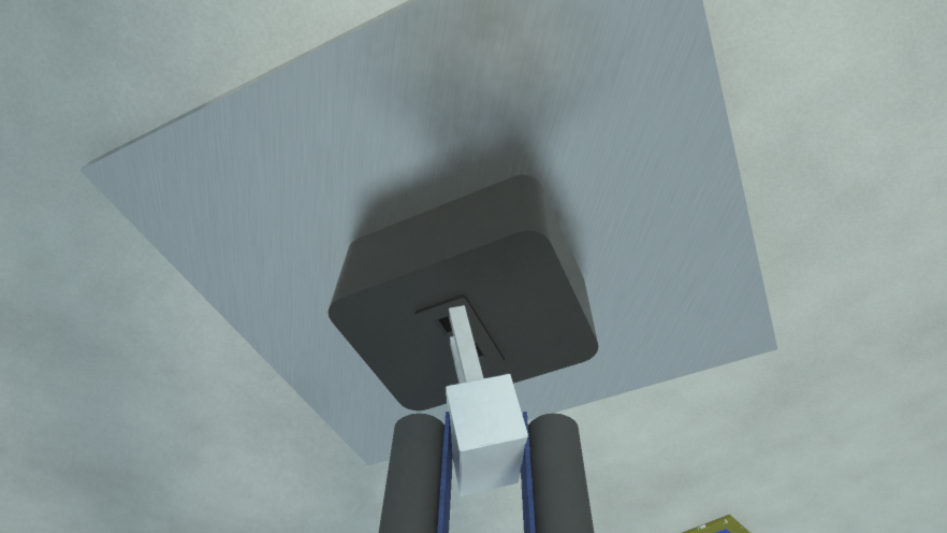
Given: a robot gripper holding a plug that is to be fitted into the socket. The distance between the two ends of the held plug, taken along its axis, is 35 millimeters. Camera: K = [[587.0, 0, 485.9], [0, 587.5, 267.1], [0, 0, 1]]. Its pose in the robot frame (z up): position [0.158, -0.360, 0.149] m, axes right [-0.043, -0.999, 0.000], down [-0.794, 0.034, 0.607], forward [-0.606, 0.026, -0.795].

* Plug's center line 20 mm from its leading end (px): [475, 402]
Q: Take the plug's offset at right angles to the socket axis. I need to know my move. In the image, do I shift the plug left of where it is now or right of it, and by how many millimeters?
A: Right of it, 1 mm
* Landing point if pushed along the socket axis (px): [459, 289]
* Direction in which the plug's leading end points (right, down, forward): [-0.23, -0.76, 0.61]
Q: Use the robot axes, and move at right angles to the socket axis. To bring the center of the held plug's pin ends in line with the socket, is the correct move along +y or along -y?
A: +y
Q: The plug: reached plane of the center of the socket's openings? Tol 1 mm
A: No
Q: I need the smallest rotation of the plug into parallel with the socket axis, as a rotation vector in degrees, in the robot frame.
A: [-13, 14, 0]
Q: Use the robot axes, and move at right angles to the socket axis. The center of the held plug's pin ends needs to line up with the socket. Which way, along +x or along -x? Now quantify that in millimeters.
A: 18 mm -x
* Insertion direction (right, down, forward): [0.00, -0.61, 0.79]
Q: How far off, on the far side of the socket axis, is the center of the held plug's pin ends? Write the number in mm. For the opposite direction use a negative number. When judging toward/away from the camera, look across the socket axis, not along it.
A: -18
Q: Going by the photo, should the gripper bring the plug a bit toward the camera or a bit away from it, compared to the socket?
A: A bit away from the camera, 18 mm.
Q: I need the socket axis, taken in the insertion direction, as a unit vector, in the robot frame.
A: [0.00, 0.00, -1.00]
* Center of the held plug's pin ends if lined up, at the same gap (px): [459, 377]
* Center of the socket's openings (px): [461, 340]
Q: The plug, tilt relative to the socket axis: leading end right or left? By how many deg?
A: 14 deg left
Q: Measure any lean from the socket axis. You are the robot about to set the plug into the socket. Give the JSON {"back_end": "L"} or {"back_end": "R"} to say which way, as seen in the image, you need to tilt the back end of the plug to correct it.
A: {"back_end": "L"}
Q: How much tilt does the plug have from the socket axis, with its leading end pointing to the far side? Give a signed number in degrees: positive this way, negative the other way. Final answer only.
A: -13
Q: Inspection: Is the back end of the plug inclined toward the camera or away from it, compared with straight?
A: The back end is inclined 13° away from the camera.
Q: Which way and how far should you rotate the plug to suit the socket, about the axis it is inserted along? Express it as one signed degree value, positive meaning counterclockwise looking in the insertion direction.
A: +24°
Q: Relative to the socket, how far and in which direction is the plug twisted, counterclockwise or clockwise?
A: It's twisted 24° clockwise.
